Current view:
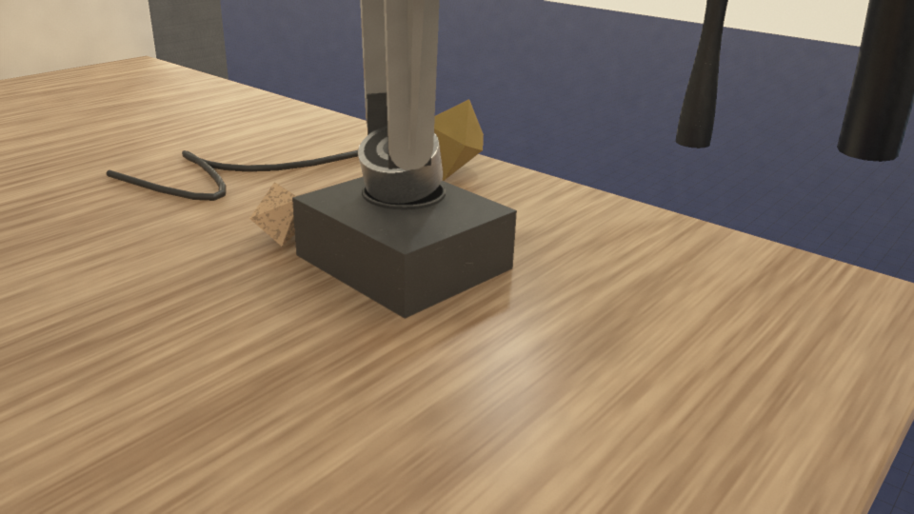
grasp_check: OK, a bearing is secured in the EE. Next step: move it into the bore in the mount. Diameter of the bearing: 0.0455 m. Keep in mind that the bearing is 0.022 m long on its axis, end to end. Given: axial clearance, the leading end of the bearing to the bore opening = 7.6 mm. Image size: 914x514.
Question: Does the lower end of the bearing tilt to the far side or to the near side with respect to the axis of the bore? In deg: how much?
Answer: Far side, 18°

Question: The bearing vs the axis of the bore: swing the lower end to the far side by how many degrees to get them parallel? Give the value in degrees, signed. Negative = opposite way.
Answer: -18

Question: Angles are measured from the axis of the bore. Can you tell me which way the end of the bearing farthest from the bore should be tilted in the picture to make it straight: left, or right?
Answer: Right

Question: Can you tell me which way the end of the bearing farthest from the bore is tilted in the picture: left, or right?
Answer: Left

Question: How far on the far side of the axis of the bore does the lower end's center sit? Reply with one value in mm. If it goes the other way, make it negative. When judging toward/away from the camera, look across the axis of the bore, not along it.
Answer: -0.2
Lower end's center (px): x=403, y=177
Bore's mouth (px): x=403, y=189
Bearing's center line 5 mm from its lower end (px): x=402, y=170
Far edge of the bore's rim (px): x=403, y=175
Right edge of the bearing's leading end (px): x=442, y=173
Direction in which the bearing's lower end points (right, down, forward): [0.10, 0.70, 0.70]
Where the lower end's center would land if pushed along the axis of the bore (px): x=403, y=189
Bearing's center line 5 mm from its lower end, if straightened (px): x=403, y=169
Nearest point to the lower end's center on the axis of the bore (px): x=403, y=177
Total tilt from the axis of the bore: 19°
